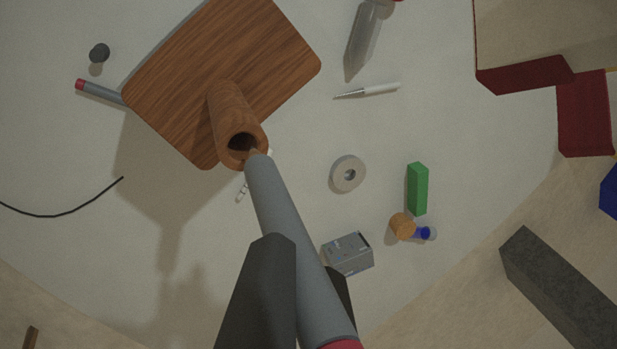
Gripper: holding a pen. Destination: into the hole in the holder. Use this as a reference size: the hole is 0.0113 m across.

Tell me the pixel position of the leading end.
(251, 147)
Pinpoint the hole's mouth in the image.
(243, 147)
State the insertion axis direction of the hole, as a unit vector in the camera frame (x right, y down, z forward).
[-0.30, -0.46, 0.83]
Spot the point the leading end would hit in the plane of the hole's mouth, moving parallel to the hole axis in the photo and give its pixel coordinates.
(249, 143)
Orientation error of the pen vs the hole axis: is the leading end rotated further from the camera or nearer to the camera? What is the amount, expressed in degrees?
nearer, 2°
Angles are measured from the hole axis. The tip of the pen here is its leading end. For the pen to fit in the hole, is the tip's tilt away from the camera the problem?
No
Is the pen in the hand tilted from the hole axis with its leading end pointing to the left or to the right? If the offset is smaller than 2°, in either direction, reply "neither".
neither
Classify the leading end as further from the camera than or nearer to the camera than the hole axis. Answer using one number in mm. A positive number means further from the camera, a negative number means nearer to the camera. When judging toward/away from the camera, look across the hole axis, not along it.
-0.7
